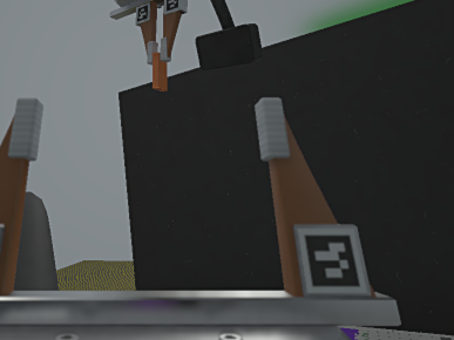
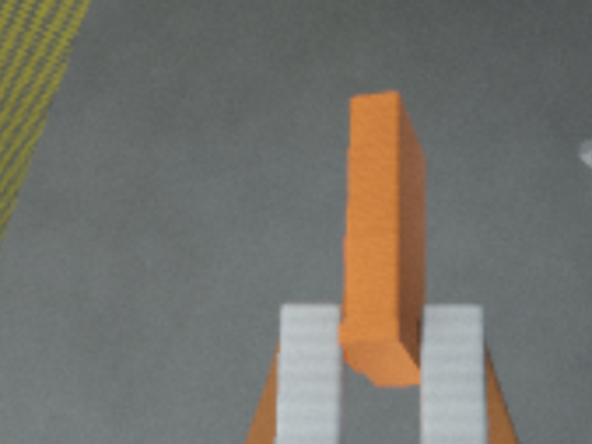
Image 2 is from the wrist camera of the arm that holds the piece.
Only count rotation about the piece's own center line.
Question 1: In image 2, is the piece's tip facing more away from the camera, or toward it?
away
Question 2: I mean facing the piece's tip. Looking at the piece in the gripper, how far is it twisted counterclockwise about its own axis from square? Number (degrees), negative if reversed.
-13
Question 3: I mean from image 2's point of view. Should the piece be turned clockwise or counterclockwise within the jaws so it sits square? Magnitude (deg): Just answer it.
13° clockwise
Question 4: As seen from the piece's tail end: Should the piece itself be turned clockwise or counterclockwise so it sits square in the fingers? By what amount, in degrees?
13° clockwise
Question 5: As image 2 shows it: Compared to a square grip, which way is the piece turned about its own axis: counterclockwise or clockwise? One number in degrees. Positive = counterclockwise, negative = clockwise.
13
